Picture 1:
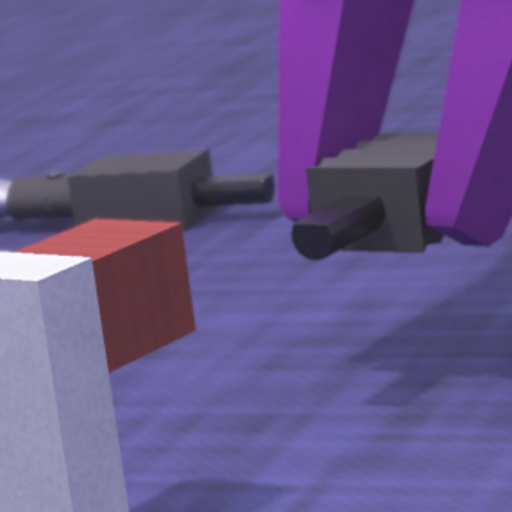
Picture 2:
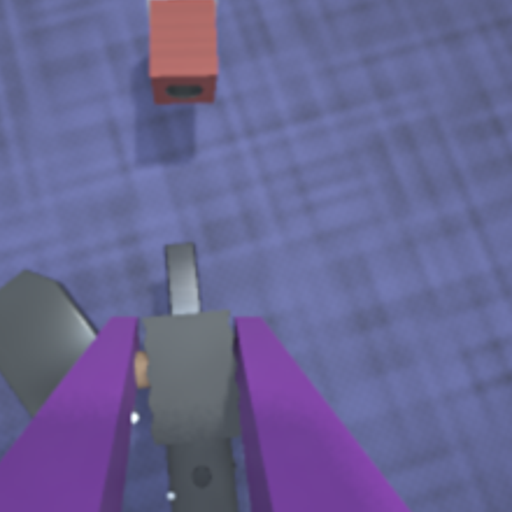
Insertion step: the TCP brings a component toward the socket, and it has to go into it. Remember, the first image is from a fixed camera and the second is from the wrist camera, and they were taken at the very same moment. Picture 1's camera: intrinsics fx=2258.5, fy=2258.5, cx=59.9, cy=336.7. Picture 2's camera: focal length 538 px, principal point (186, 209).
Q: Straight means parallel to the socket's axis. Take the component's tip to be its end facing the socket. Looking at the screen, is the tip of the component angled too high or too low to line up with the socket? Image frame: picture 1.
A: Too low
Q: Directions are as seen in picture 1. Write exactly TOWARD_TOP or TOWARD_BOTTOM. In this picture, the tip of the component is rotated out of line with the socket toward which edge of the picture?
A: TOWARD_BOTTOM
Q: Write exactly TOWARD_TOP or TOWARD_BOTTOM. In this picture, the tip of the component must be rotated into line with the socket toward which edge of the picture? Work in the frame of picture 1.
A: TOWARD_TOP
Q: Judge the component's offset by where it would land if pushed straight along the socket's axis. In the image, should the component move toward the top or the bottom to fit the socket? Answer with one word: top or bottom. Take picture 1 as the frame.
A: top
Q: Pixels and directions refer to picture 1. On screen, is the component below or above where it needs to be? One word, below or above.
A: below
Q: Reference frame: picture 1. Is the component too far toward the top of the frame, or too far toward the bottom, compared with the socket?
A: Too far toward the bottom
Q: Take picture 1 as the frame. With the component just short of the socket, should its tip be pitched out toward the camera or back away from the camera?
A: Back away from the camera
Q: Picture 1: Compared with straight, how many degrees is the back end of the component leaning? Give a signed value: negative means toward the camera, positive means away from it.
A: +4°
